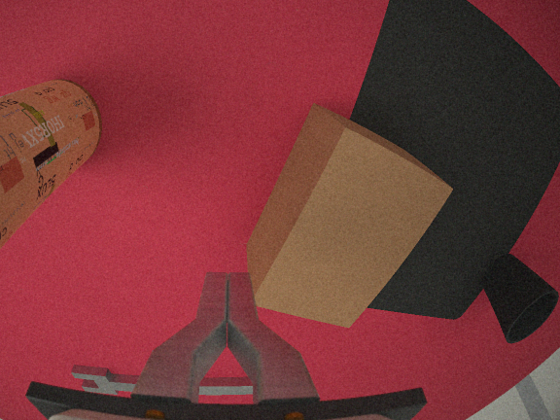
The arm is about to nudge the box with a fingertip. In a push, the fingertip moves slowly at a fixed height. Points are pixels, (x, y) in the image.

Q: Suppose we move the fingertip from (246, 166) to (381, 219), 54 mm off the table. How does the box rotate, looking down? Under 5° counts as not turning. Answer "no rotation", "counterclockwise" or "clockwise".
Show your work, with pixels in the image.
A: In the image, it goes mostly right.
The center of mass is at (336, 220). Projected to the push's height, it's at (346, 240).
The push's line passes above the center of mass.
Pushing right, above the center of mass, turns it clockwise.
Answer: clockwise
